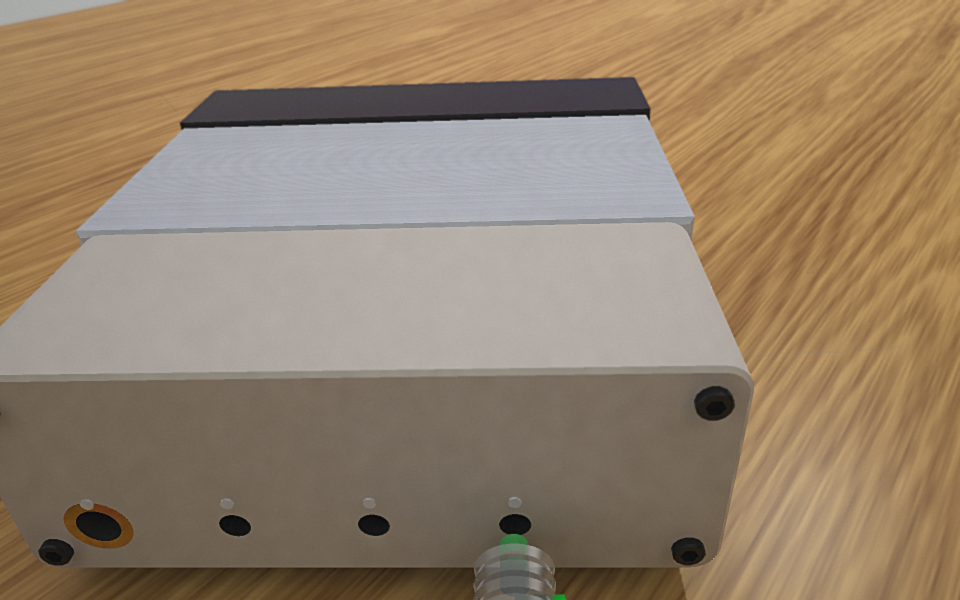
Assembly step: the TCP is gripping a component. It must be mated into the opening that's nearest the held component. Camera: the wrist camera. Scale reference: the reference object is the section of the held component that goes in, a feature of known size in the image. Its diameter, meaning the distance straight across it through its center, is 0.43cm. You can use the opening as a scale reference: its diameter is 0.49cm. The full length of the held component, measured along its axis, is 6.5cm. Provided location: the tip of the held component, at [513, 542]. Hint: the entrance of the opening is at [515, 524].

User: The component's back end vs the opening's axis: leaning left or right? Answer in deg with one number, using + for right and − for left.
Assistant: +1

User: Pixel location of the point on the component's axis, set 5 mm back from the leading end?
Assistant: [514, 570]

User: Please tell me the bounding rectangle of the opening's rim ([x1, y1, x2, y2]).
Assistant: [499, 514, 530, 535]

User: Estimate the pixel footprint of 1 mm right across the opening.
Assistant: 6.4

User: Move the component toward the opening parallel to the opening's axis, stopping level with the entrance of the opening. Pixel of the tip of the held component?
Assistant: [513, 532]

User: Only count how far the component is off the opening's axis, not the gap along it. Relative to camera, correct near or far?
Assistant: Near

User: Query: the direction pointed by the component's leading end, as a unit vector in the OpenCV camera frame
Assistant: [0.02, -0.55, 0.84]

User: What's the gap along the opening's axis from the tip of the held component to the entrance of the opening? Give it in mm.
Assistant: 2.0 mm
